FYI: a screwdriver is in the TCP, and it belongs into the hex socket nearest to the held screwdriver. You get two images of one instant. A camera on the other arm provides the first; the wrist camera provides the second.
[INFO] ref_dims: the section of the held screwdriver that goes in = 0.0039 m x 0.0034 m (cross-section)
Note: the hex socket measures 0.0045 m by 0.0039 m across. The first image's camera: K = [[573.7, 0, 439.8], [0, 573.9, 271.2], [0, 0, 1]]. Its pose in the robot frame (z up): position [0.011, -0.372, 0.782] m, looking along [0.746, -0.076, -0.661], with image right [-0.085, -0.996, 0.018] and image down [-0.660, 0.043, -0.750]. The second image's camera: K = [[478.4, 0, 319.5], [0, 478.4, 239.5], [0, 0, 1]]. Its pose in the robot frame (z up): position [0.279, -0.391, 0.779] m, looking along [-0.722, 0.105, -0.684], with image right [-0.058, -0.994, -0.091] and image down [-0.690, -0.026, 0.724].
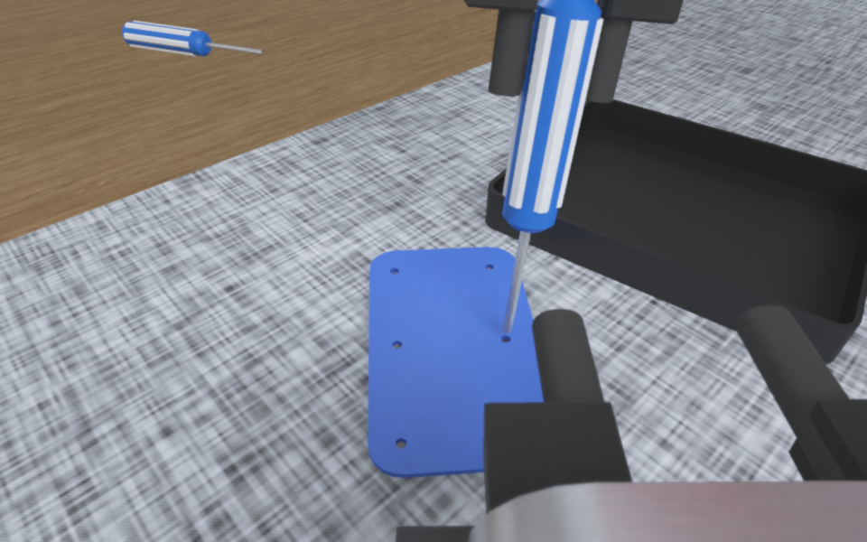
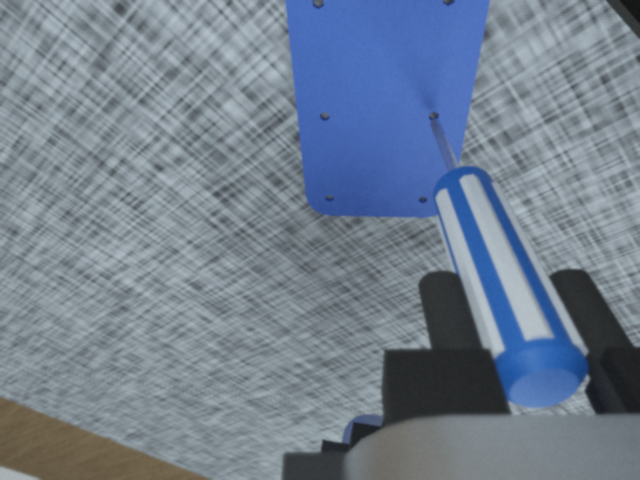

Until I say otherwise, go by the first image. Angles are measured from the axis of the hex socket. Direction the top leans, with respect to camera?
Away from the camera.
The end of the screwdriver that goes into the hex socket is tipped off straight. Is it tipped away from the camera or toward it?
toward
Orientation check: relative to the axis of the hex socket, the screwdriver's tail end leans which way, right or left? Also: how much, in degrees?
Right, 2°
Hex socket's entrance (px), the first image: (505, 339)
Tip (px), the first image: (506, 330)
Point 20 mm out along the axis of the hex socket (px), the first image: (510, 304)
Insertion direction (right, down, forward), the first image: [-0.02, 0.75, 0.66]
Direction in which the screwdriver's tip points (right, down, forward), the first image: [-0.09, 0.84, 0.54]
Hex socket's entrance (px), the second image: (433, 116)
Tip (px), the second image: (434, 122)
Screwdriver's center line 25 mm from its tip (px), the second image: (446, 151)
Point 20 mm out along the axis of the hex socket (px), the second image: (437, 144)
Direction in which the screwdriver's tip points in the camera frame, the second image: [0.02, -0.62, 0.79]
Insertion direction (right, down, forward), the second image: [0.09, -0.72, 0.68]
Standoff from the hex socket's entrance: 4.7 mm
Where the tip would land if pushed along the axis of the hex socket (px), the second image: (433, 116)
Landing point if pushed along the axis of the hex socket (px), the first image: (505, 338)
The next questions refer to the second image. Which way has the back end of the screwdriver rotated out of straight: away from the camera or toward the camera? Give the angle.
Toward the camera, 7°
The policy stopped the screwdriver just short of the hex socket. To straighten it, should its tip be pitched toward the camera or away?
Its tip should be pitched toward the camera.
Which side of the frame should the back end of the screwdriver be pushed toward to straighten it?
Left
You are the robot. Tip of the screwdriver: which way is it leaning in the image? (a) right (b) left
b
